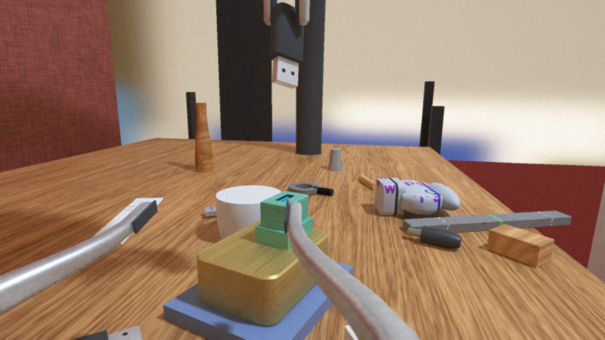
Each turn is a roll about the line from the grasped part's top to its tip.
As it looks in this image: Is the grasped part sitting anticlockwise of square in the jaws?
Yes
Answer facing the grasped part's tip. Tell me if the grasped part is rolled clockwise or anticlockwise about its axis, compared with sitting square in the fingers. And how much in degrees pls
Anticlockwise, 28.9°
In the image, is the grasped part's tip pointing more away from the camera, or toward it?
Toward
